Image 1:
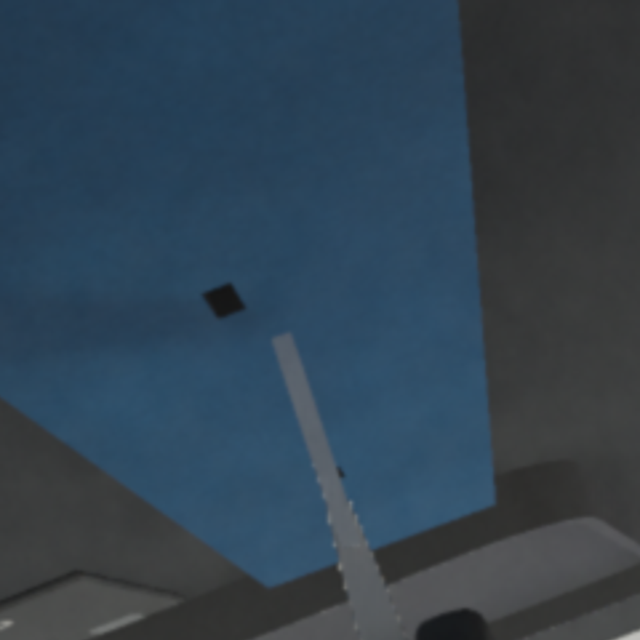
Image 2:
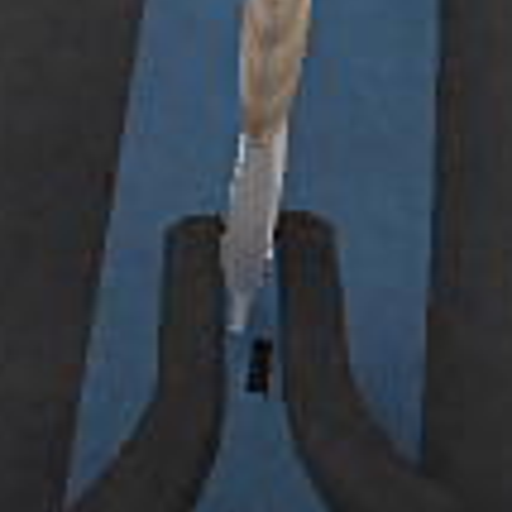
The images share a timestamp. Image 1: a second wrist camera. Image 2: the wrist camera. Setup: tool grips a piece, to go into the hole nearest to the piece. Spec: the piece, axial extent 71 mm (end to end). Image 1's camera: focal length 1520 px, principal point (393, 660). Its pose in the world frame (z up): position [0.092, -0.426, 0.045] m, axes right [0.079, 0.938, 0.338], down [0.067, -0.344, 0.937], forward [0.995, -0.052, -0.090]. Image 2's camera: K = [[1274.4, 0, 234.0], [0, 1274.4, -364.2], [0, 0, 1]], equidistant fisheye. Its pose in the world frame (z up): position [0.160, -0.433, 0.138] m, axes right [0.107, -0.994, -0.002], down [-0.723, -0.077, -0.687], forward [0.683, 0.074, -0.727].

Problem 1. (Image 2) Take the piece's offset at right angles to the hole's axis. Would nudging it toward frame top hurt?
Yes
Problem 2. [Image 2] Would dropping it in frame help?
Yes
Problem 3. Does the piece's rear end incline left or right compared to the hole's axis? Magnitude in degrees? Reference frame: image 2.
right, 1.5 degrees
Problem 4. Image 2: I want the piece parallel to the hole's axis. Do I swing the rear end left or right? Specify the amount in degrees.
left, 1.5 degrees
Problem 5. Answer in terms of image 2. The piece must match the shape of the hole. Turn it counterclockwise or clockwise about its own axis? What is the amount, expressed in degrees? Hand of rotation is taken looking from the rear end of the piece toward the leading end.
counterclockwise, 3.8 degrees
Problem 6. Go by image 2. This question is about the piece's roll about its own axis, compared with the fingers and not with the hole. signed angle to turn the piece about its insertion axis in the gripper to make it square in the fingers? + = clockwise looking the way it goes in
-11.5°
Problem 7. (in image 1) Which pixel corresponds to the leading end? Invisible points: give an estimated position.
(283, 345)
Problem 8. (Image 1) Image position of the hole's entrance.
(224, 301)
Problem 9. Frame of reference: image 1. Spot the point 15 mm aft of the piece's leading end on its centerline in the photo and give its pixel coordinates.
(356, 560)
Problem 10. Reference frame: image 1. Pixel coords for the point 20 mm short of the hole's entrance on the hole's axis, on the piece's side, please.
(331, 600)
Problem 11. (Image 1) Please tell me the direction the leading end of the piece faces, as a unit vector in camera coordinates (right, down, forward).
[-0.32, -0.95, 0.07]
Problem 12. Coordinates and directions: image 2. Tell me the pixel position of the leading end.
(241, 309)
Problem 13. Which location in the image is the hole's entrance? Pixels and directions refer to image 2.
(259, 366)
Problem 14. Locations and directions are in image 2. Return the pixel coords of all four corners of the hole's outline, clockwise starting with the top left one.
(252, 339), (272, 341), (267, 393), (246, 391)
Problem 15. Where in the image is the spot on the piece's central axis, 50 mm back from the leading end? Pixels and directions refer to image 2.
(265, 115)
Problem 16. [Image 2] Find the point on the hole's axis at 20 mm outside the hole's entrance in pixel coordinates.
(263, 323)
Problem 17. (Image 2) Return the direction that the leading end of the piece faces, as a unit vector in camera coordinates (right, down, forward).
[-0.02, 0.70, 0.72]
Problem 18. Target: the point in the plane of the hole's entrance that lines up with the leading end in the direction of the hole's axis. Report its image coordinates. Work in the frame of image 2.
(241, 314)
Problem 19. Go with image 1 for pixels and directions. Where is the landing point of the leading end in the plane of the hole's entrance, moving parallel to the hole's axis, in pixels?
(272, 312)
